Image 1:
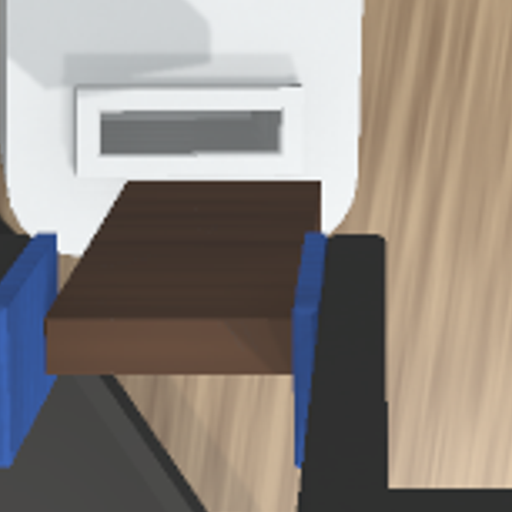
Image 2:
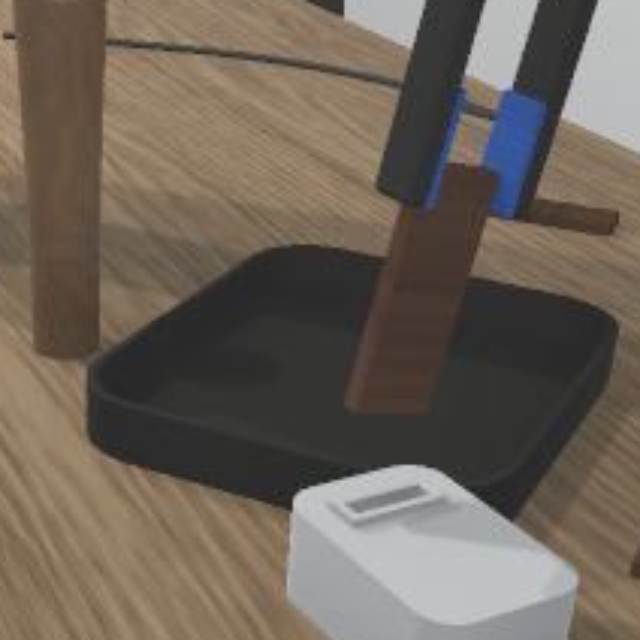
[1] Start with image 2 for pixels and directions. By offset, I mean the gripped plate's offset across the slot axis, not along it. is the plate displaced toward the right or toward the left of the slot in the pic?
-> toward the left
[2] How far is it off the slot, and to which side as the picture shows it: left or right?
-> 3 mm to the left
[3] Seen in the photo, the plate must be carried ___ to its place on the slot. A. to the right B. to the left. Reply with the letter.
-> A
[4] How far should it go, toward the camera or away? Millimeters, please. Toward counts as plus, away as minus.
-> +2 mm
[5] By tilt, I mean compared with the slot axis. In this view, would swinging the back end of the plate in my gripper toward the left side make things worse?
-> No
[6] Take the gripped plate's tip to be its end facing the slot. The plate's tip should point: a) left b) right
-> b
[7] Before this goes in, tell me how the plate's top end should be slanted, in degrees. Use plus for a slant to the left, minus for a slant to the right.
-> +10°
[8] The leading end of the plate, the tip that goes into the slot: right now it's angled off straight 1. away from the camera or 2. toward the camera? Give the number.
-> 2
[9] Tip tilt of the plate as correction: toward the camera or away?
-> As correction, the tip should be tilted 8° away from the camera.
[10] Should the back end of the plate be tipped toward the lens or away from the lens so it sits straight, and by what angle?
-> Toward the lens, 8°
